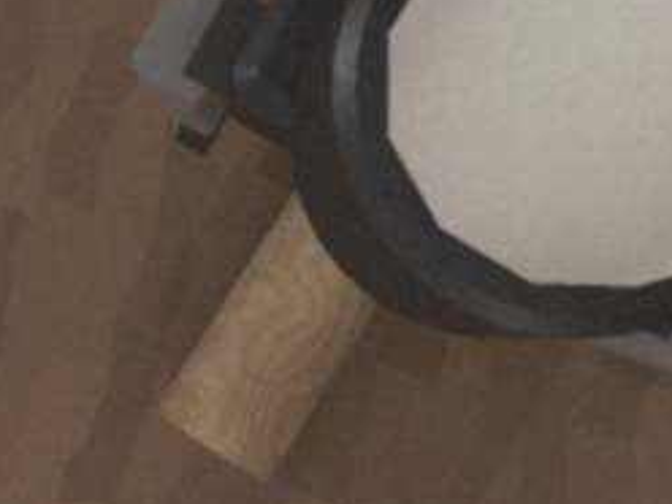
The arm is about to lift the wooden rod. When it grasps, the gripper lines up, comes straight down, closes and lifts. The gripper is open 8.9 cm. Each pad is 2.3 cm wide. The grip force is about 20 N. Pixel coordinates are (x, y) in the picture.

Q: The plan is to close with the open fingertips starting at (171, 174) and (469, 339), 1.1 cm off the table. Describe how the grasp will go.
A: It's held firmly, and lifts cleanly.
